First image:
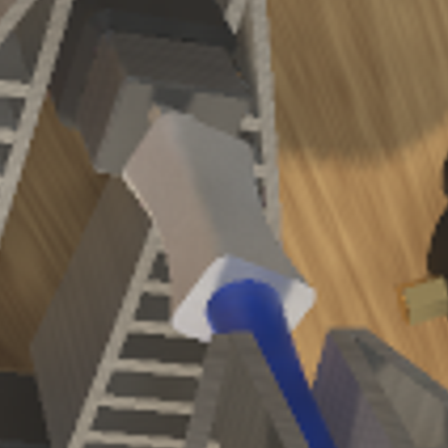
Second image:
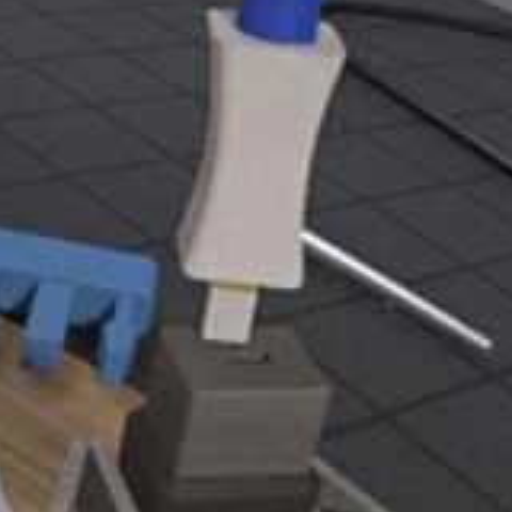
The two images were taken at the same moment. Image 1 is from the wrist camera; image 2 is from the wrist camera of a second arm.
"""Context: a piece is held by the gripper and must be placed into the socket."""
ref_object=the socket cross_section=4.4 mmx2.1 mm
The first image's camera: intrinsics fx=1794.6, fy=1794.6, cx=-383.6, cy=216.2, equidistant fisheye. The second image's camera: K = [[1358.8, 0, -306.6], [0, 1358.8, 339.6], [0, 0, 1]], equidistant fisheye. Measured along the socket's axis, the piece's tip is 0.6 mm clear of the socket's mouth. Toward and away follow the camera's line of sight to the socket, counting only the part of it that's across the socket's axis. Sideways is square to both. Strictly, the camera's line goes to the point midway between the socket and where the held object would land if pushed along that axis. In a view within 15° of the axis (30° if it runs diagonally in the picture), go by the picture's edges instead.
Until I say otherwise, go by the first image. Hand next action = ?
Twist the piece 14 degrees anticlockwise, as seen from its tail end. Move the piece 3 mm away from the viewer. Then slide it straight in.
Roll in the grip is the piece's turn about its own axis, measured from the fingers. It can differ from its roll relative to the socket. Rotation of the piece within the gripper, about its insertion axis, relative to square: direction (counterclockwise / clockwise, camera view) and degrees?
clockwise, 24°
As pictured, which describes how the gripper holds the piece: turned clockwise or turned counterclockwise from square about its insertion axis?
It's held turned clockwise from square.
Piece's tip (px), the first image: [169, 115]
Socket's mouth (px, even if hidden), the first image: [173, 135]
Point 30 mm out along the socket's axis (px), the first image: [264, 348]
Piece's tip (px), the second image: [223, 335]
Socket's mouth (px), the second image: [245, 356]
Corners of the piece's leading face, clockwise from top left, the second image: [201, 328], [244, 333], [246, 342], [202, 338]
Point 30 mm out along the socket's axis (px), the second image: [313, 16]
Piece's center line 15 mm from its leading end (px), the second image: [253, 177]
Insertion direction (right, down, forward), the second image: [0.01, 0.85, 0.53]
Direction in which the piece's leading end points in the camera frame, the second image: [0.03, 0.84, 0.54]
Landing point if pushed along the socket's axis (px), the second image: [222, 341]
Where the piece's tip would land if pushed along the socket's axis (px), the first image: [167, 111]
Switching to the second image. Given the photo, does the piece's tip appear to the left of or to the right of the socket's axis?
Left
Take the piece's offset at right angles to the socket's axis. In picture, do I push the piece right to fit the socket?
Yes
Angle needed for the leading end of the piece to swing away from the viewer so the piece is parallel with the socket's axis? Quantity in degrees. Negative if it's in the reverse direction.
-1
